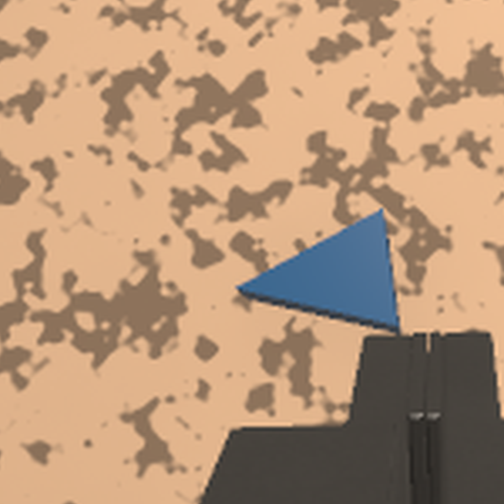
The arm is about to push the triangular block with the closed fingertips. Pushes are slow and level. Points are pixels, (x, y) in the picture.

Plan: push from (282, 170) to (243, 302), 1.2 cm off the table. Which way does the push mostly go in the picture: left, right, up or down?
down

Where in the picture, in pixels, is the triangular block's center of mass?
(342, 279)

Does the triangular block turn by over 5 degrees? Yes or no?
Yes
